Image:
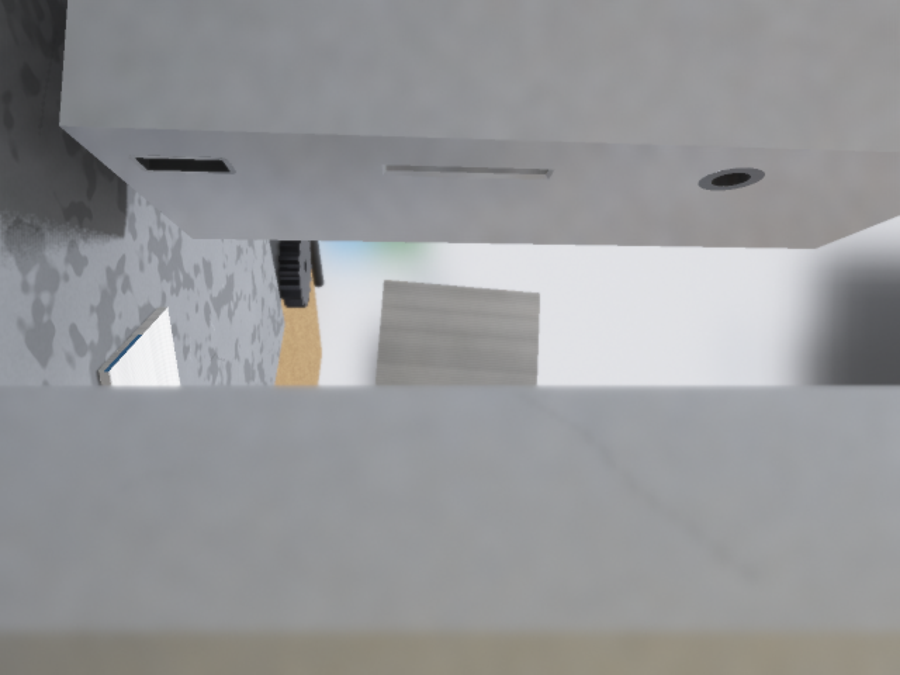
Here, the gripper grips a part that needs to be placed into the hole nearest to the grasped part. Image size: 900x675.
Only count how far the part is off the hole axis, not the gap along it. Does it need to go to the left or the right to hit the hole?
right

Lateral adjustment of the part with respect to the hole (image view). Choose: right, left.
Right

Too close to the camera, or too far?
Too far.

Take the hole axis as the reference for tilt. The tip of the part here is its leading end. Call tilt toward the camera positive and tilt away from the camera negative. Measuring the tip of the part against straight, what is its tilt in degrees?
-4°

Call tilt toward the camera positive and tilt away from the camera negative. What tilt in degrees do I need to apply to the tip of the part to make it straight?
+4°

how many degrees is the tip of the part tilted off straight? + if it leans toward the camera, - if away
-4°

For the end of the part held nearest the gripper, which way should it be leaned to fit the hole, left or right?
right

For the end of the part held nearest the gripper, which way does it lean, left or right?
left

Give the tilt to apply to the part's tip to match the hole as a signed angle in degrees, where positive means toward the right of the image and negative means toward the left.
-4°
